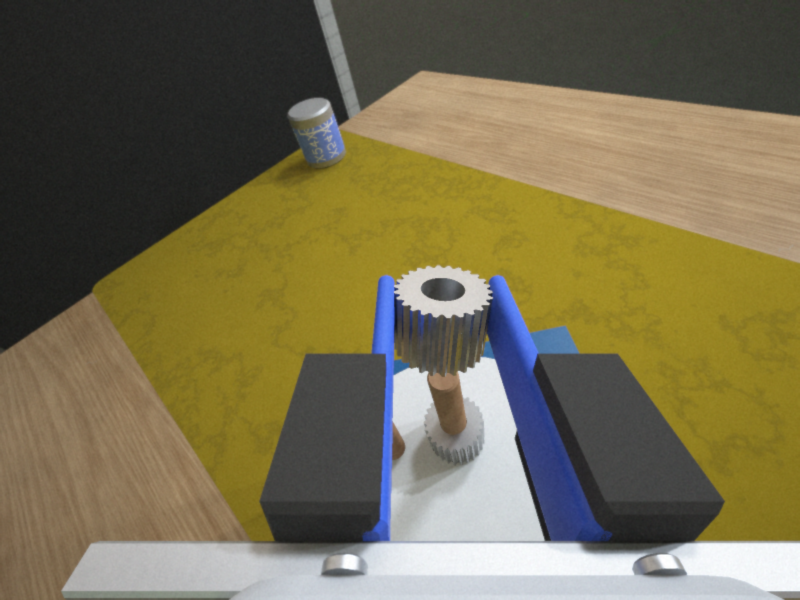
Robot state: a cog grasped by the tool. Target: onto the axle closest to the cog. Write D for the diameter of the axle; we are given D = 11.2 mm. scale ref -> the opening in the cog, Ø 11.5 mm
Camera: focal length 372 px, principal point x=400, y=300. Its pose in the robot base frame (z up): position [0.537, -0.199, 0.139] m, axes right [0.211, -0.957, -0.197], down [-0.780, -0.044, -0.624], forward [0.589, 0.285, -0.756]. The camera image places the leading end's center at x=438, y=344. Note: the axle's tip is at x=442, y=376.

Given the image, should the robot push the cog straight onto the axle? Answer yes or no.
No. Swing the cog's rear end 13 degrees left and 16 degrees toward the camera, pivoting on its leading end. Shift the cog 1 mm left and 3 mm away from the camera. Then slide it straight on.

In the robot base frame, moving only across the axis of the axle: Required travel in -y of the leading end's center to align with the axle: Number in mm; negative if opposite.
-2

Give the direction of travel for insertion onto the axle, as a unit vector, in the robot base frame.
[0.00, 0.00, -1.00]

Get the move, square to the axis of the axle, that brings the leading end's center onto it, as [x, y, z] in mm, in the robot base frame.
[2.7, 2.0, 0.0]

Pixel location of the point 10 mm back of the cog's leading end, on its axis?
x=440, y=316

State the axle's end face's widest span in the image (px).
28

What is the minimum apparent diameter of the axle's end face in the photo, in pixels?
25

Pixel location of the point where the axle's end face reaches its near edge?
x=445, y=389

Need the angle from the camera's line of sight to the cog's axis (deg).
50

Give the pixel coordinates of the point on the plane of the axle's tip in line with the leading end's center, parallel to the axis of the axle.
x=447, y=384
